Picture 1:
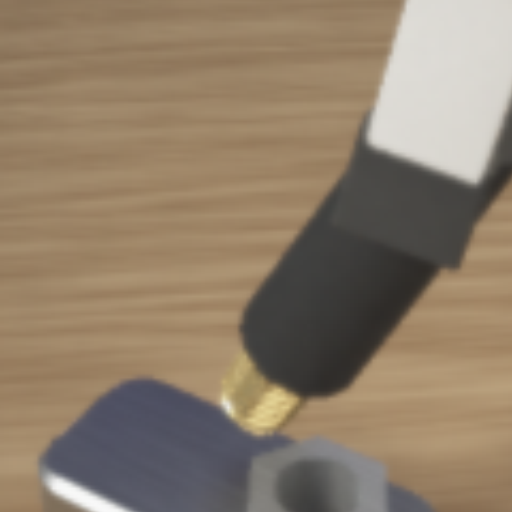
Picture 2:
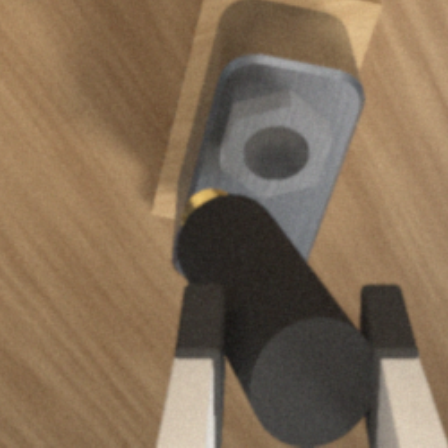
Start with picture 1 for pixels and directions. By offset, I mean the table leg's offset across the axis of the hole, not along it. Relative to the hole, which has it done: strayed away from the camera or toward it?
away
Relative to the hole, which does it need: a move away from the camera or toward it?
toward
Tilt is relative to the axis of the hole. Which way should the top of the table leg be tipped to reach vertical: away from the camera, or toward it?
away
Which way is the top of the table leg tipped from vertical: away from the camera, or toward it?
toward
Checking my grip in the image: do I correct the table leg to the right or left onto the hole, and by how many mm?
Right, 12.3 mm
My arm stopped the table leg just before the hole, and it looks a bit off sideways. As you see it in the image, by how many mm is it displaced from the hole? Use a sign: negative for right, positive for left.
+12.3 mm
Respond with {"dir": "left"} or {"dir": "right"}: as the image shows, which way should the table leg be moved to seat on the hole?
{"dir": "right"}
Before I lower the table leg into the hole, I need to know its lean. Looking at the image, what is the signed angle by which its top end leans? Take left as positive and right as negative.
-20°
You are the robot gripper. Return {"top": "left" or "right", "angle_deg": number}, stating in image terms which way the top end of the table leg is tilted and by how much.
{"top": "right", "angle_deg": 20}
